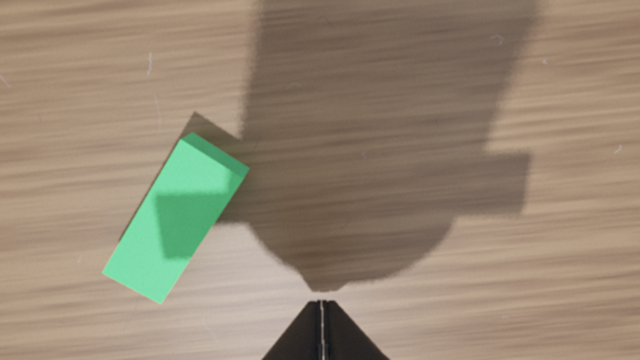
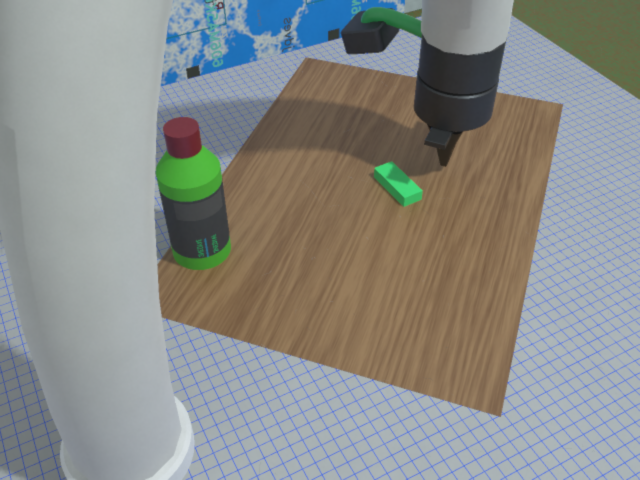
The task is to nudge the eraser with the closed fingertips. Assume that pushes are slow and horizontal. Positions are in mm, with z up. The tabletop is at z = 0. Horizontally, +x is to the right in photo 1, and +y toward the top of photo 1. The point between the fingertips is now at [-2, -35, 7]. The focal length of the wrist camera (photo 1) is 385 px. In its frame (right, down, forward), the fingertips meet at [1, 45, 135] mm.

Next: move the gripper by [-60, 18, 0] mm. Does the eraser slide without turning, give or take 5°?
No

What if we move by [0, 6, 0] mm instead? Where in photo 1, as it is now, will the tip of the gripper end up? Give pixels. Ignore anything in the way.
[321, 291]
